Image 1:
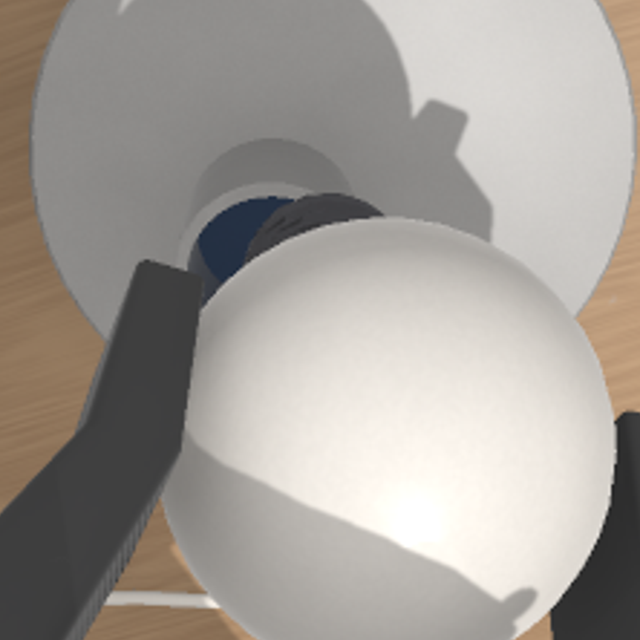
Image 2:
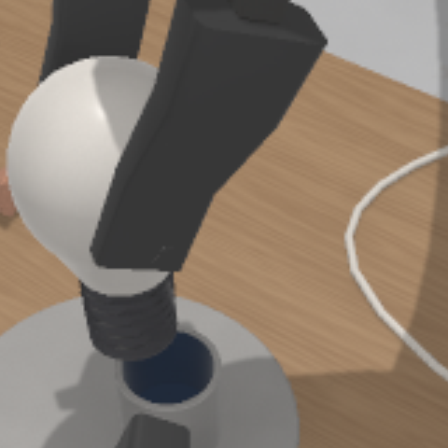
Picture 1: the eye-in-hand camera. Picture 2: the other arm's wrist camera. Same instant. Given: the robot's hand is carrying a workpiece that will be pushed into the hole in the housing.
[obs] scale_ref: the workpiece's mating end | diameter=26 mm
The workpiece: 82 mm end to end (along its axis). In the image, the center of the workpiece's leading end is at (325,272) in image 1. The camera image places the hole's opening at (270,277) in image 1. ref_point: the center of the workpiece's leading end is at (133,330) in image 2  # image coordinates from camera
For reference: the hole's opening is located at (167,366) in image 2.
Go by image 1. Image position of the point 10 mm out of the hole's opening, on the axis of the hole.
(270,298)

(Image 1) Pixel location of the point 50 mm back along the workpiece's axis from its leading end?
(376,420)

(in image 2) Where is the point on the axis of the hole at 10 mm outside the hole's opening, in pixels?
(166,345)

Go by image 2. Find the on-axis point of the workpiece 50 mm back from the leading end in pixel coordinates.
(114,189)

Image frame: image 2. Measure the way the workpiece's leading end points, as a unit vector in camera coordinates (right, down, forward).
[0.07, 0.59, 0.81]

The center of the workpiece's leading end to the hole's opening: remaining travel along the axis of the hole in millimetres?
12.6 mm

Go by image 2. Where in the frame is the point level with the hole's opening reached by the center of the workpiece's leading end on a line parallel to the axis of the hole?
(136,358)

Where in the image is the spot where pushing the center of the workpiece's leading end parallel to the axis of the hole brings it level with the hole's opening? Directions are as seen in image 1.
(323,246)

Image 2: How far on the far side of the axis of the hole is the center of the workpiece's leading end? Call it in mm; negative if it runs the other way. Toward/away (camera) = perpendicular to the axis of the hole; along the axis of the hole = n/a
+4.1

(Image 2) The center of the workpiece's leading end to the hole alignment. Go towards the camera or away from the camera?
Towards

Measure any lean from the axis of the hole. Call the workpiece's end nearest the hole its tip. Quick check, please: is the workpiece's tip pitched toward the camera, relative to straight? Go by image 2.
Yes

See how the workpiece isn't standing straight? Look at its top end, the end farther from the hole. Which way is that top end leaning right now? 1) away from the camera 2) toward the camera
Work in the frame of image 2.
1

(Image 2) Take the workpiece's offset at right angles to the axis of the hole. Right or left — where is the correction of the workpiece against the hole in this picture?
Right

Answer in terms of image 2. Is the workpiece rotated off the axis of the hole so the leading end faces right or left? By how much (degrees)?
Right, 1°
